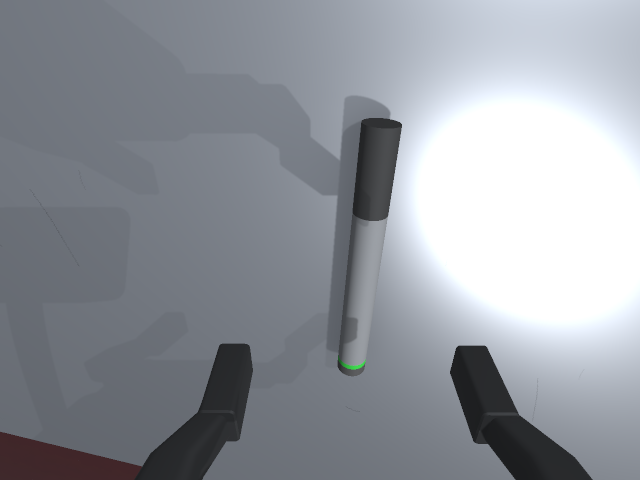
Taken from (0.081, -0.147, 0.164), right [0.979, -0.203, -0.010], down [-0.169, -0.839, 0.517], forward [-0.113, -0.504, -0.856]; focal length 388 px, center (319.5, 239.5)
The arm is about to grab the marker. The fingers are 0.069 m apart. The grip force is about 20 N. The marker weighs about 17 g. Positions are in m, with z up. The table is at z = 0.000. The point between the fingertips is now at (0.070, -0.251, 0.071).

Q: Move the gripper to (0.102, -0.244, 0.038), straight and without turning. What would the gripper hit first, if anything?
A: Nothing

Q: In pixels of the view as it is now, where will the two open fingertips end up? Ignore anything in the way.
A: (338, 270) and (512, 271)
